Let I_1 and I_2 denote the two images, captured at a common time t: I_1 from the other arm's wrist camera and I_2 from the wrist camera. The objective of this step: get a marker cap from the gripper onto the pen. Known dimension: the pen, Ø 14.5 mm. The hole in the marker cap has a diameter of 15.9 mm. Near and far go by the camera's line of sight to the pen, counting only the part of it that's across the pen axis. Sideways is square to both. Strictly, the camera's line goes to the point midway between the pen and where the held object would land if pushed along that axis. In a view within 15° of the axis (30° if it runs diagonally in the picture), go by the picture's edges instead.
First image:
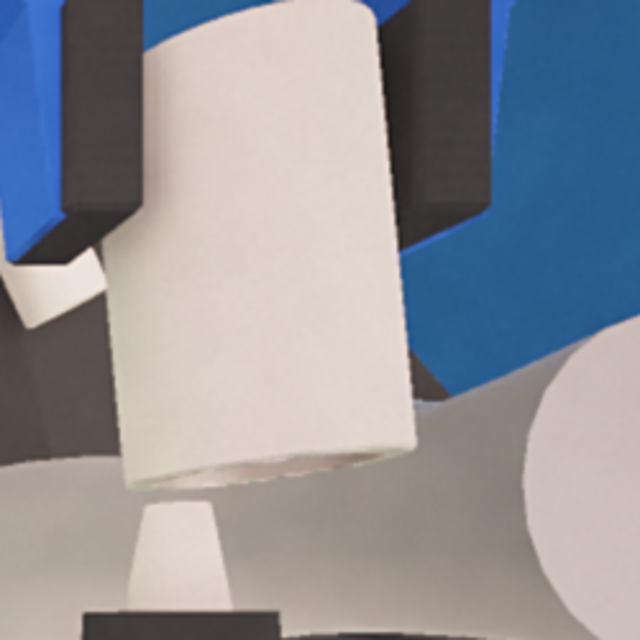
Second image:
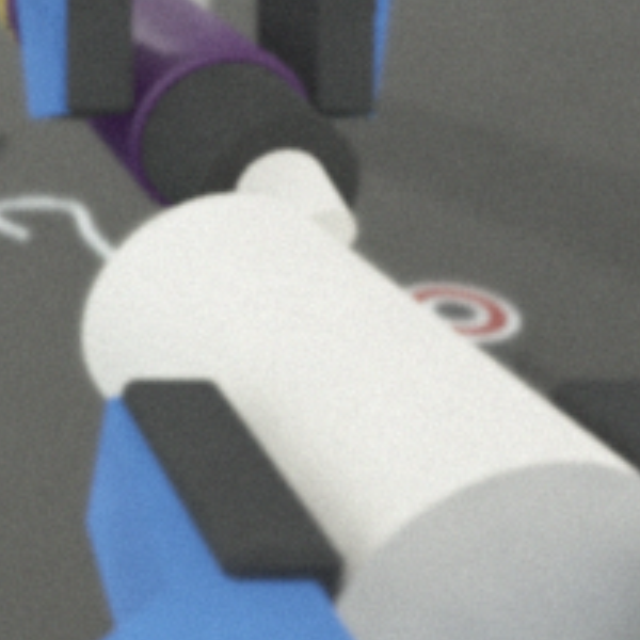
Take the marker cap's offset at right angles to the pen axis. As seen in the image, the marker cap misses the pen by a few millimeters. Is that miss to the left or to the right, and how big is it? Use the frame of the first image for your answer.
To the right, 5.6 mm

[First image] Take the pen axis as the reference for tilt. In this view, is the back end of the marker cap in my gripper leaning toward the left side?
Yes

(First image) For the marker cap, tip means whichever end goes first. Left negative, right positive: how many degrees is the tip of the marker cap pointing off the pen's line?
5°

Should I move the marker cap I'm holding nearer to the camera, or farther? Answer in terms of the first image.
I should move it nearer.

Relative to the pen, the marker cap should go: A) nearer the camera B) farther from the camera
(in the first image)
A

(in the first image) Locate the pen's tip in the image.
(177, 505)

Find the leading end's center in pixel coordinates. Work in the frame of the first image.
(261, 471)

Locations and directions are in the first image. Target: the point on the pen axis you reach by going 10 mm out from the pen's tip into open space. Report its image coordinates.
(177, 372)

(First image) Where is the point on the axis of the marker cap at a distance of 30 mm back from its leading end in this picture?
(225, 100)

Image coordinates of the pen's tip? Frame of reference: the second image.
(326, 234)

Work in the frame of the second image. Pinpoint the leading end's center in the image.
(208, 311)

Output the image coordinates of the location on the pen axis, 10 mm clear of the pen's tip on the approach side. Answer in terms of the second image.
(395, 298)

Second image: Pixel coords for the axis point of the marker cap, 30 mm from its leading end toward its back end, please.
(476, 588)

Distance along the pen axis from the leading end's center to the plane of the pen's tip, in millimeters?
3.2 mm

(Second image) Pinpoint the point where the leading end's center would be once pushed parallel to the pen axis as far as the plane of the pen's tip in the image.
(192, 291)

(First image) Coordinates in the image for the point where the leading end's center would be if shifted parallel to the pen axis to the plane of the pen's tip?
(261, 512)

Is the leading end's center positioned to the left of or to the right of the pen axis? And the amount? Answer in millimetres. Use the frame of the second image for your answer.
Left, 10.1 mm

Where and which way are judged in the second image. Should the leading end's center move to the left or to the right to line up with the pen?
Right
